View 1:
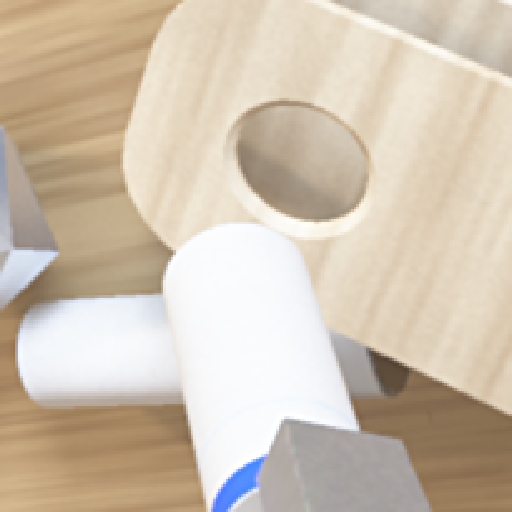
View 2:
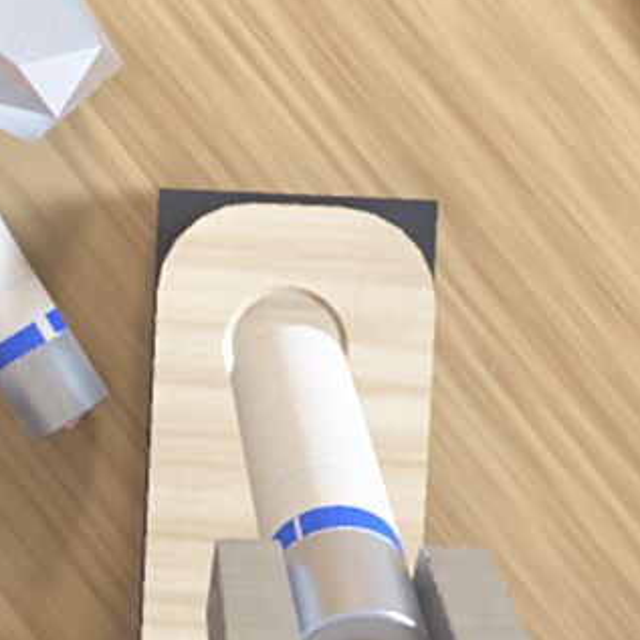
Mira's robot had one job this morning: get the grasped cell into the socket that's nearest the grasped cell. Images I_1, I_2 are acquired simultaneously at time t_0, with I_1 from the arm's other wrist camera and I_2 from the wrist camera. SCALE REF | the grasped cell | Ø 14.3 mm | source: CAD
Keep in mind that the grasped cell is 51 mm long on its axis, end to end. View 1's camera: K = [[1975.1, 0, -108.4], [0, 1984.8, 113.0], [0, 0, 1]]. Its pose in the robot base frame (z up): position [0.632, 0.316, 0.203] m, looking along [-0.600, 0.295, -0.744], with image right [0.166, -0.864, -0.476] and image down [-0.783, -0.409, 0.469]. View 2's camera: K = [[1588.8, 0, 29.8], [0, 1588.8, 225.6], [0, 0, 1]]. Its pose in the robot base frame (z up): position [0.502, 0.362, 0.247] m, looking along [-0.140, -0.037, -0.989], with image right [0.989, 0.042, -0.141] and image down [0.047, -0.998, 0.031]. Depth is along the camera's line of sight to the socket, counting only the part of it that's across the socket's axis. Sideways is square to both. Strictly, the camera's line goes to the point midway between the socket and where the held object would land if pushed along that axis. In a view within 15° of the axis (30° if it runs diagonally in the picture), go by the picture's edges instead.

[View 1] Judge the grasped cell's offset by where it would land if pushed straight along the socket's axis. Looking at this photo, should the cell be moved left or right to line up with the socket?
It should be moved left.

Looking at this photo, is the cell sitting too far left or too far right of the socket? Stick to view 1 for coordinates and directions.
It's sitting too far right.

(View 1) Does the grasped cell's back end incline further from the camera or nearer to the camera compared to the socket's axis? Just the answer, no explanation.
Nearer

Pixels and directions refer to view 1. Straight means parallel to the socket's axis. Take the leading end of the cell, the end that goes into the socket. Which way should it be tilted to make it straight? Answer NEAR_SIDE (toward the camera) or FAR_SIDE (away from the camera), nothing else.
NEAR_SIDE

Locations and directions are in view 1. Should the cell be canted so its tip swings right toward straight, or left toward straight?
Right

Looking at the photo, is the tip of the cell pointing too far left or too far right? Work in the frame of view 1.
It's pointing too far left.
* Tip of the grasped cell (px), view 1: [234, 283]
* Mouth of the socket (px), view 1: [298, 170]
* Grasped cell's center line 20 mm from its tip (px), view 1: [267, 408]
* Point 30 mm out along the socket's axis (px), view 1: [197, 324]
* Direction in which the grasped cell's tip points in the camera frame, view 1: [0.00, -0.49, 0.87]
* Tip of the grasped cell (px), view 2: [287, 372]
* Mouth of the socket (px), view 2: [285, 347]
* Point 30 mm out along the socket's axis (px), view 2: [289, 373]
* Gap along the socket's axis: 21.8 mm
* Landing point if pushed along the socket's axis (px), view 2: [284, 353]
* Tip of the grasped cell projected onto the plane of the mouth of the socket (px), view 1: [305, 174]
